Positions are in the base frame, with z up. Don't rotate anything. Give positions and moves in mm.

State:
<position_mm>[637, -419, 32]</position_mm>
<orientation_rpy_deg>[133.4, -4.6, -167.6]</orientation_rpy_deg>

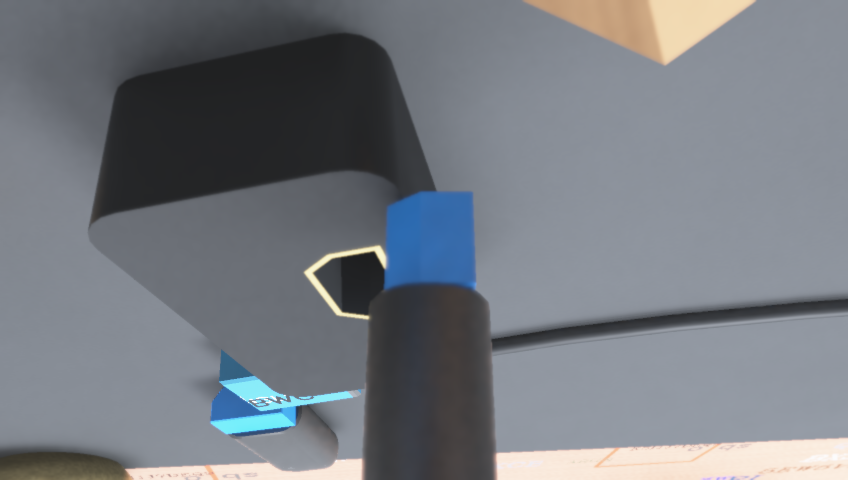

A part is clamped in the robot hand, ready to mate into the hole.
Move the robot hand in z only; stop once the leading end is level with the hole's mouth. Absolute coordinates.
[637, -419, 29]
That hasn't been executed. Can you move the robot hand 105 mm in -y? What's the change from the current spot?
[0, -105, 0]
